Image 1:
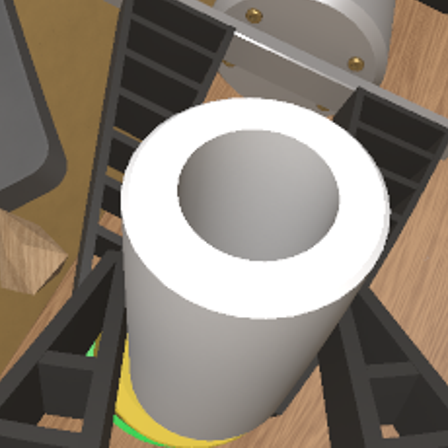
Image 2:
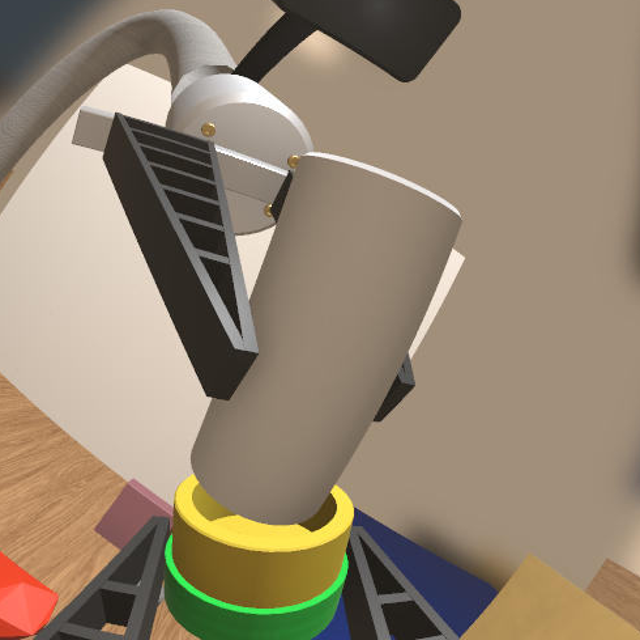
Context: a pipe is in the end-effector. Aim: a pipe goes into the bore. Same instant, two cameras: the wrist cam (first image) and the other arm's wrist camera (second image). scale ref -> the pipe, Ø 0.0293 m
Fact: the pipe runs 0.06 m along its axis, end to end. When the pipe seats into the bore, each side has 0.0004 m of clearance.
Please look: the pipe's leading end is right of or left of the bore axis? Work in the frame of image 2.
Left
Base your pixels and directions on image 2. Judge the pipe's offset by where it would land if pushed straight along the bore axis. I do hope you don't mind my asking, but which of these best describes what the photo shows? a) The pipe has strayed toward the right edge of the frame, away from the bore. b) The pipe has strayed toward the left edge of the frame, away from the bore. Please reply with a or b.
b
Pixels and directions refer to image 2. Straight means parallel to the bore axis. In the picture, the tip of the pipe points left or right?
left
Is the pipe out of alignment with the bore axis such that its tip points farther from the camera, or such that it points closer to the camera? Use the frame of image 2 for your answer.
Farther
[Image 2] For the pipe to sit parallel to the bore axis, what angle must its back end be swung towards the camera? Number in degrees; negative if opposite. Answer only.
-12
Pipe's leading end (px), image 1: [210, 367]
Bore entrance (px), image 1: [197, 358]
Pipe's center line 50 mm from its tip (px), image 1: [247, 237]
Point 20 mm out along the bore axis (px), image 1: [227, 356]
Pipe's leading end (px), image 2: [258, 472]
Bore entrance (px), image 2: [264, 498]
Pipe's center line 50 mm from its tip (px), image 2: [363, 239]
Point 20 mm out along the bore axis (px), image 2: [275, 408]
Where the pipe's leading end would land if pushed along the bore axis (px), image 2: [256, 494]
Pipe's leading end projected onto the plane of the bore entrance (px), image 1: [203, 367]
